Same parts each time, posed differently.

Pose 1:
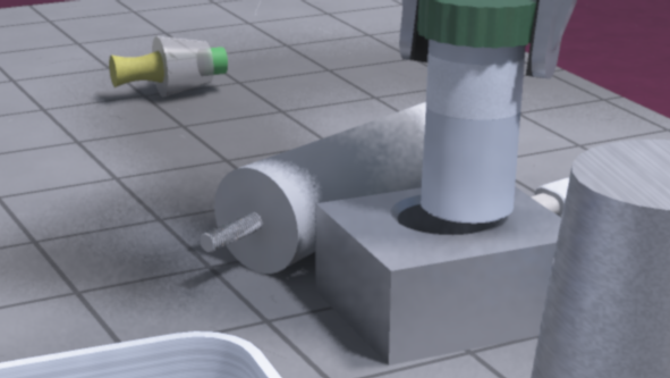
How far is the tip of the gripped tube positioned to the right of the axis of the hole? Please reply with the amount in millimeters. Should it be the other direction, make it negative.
+6.0

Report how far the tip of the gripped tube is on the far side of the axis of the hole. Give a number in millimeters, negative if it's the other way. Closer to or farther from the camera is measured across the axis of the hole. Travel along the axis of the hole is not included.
-1.8

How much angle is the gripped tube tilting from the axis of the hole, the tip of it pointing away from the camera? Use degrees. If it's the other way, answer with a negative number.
-3

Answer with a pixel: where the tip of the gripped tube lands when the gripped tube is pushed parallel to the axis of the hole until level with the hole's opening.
[466, 216]

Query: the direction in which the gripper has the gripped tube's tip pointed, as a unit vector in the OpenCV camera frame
[-0.04, 0.92, 0.39]

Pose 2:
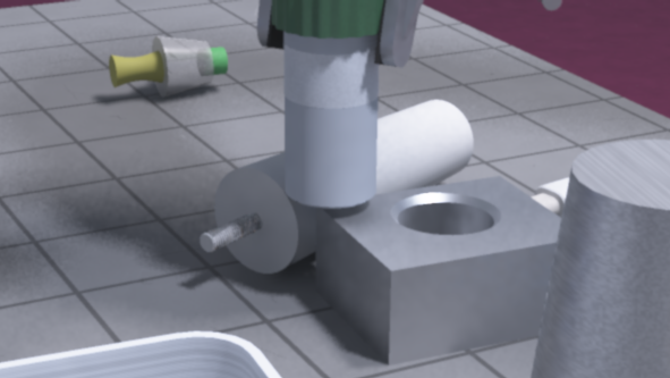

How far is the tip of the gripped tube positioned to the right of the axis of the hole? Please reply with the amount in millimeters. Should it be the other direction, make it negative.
-33.7

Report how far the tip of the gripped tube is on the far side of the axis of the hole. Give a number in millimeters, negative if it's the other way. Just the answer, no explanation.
+5.3

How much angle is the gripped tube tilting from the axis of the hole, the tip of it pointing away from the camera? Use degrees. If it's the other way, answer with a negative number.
0

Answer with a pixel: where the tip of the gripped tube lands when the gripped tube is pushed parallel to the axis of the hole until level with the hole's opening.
[330, 203]

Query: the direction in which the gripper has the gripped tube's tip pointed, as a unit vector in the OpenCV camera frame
[-0.02, 0.90, 0.43]

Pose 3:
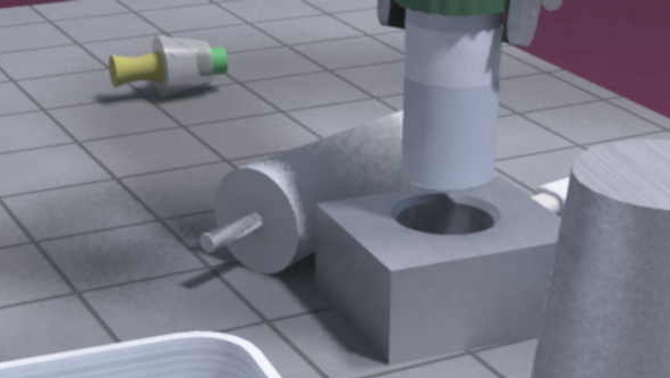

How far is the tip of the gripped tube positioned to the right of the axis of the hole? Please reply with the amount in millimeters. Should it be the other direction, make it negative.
0.0

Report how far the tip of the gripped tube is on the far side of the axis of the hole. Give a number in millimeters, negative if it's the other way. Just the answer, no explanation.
0.0

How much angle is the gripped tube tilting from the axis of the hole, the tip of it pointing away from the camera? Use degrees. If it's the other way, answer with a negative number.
0

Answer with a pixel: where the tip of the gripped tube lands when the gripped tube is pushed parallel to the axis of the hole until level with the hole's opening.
[445, 213]

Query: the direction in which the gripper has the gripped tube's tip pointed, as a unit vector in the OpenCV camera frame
[-0.02, 0.90, 0.43]

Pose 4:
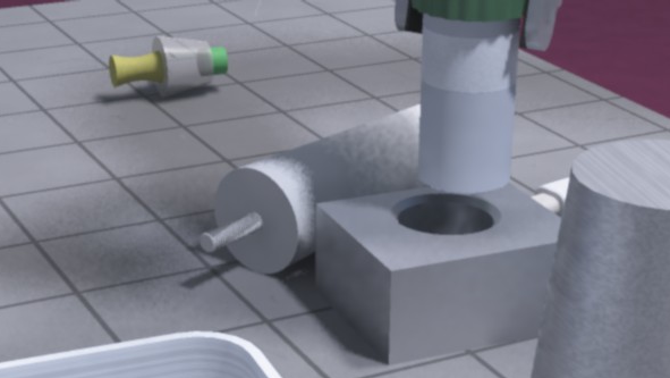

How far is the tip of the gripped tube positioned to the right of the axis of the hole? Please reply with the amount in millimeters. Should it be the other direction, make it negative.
+4.7

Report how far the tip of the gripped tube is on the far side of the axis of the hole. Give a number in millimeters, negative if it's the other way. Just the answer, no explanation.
+2.7

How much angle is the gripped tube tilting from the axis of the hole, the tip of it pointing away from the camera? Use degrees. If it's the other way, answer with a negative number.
+1

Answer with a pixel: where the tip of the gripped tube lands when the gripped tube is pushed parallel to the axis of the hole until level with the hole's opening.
[462, 210]

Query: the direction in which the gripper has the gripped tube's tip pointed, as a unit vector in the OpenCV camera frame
[-0.02, 0.90, 0.44]
